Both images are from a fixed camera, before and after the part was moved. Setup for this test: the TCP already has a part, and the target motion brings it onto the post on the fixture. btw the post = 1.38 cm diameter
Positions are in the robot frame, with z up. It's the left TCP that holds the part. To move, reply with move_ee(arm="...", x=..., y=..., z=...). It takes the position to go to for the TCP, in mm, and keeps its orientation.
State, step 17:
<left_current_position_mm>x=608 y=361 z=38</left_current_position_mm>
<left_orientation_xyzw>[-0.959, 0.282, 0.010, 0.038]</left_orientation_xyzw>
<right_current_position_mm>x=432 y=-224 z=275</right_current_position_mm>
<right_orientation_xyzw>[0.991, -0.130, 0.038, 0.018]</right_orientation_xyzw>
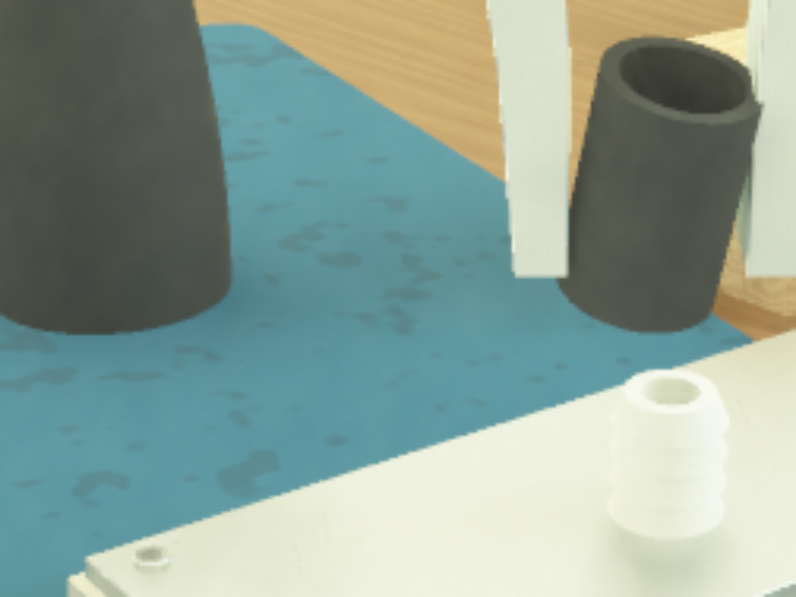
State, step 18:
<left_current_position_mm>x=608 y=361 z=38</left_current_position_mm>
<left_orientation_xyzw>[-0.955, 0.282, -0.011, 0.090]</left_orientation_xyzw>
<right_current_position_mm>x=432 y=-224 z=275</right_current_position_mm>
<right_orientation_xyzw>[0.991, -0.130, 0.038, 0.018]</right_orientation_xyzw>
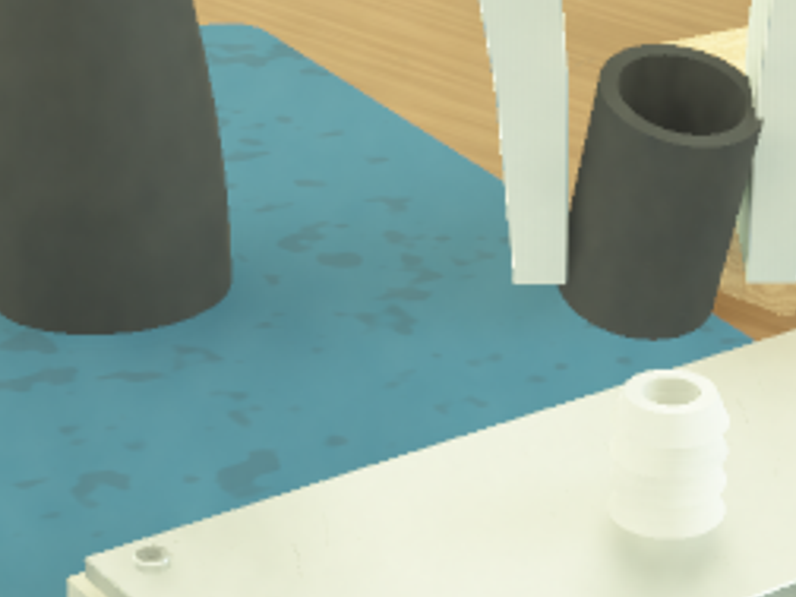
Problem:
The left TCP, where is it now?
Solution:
x=608 y=361 z=38
